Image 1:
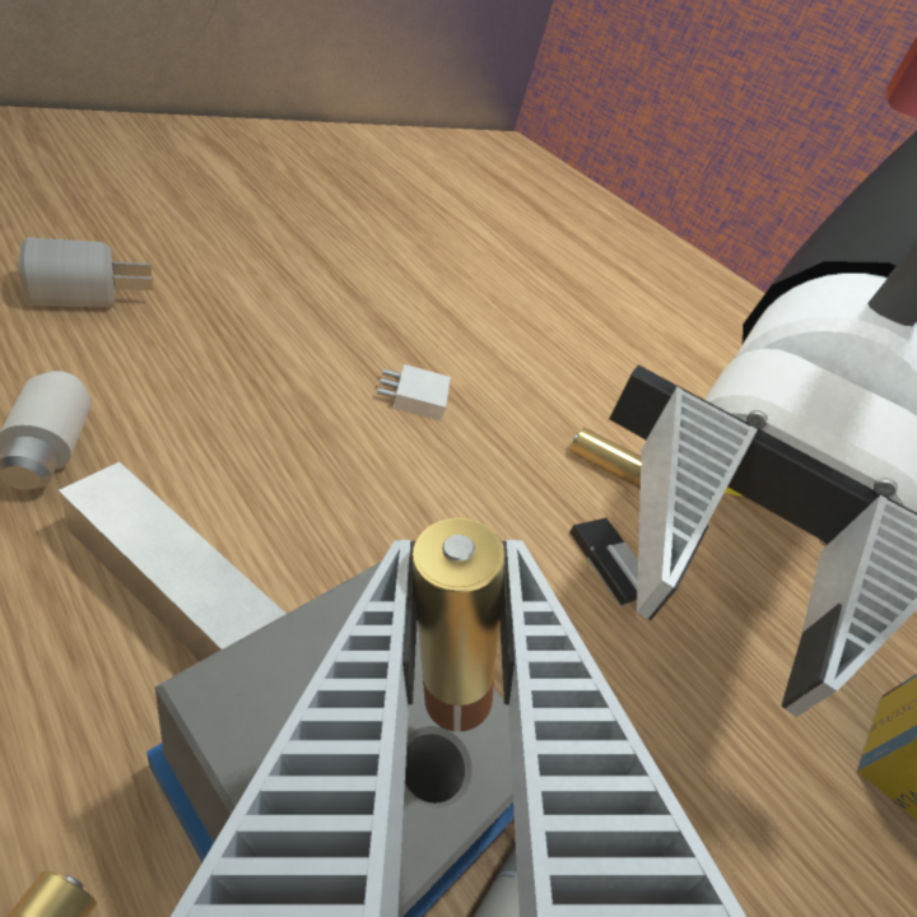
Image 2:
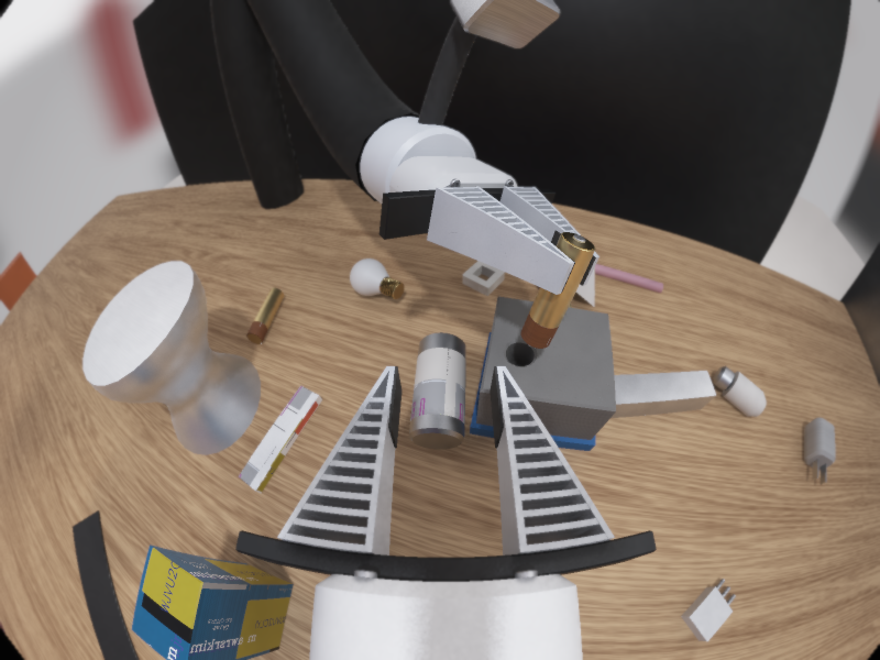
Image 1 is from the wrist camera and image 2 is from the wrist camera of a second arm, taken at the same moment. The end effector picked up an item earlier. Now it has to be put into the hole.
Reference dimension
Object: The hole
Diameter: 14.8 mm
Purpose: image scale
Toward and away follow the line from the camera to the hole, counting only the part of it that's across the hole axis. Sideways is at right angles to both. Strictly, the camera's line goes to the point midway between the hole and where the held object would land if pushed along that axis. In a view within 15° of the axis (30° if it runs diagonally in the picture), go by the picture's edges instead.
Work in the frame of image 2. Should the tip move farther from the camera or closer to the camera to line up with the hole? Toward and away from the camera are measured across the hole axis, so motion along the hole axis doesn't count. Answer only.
Farther
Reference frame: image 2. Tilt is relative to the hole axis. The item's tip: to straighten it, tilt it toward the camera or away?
Away, by 13°.
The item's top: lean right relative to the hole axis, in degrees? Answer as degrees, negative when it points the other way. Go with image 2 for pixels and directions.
8
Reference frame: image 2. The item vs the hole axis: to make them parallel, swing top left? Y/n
Yes
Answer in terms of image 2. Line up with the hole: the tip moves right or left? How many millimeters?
Left, 5.1 mm
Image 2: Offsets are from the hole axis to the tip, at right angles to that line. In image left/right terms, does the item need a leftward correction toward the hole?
Yes
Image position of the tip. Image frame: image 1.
x=458, y=698
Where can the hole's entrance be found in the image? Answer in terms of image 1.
x=434, y=765
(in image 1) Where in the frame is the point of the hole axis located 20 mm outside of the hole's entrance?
x=458, y=727
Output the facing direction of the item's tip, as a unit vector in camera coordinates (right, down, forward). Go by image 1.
[0.00, 0.72, 0.69]
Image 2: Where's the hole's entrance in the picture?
x=520, y=352
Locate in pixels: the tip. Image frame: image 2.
x=535, y=337
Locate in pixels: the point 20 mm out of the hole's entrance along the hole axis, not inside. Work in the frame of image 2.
x=526, y=327
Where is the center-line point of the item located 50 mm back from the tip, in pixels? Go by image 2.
x=578, y=240
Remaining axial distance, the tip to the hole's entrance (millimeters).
19.3 mm
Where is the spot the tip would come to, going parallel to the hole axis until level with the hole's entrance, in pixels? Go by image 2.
x=528, y=361
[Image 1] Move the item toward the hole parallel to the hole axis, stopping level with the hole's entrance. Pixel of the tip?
x=436, y=735
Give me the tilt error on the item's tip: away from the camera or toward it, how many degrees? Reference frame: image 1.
Away from the camera, 8°
